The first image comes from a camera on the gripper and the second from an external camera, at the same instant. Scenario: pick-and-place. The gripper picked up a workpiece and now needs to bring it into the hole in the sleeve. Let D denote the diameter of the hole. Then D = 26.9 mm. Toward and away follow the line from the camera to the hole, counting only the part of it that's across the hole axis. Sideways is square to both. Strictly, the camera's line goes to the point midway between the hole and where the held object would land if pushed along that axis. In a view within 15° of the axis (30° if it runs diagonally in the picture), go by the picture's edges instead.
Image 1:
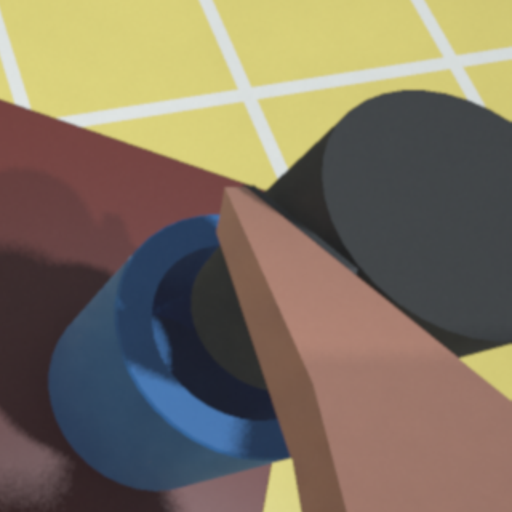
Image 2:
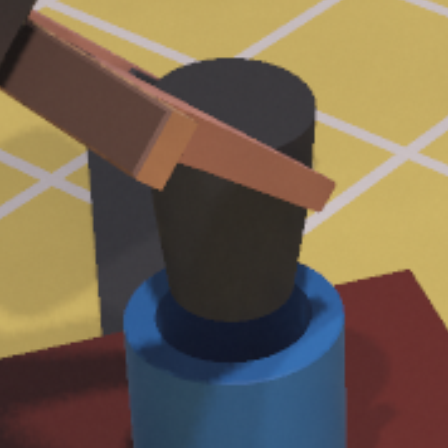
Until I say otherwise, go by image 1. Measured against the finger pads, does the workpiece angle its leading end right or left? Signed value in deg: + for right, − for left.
-4.5

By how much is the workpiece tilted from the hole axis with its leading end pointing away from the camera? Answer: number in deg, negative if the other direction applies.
-2.8
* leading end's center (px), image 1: (264, 316)
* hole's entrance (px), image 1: (242, 329)
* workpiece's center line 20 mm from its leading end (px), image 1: (354, 265)
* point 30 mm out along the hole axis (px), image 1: (360, 255)
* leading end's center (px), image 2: (231, 281)
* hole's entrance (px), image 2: (233, 313)
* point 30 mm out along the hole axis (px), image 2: (226, 168)
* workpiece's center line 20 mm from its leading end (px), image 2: (231, 187)
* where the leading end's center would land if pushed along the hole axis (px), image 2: (233, 314)
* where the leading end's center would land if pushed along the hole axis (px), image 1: (242, 330)

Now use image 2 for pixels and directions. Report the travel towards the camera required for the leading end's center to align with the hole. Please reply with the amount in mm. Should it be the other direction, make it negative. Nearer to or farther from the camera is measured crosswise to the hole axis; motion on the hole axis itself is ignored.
-0.1
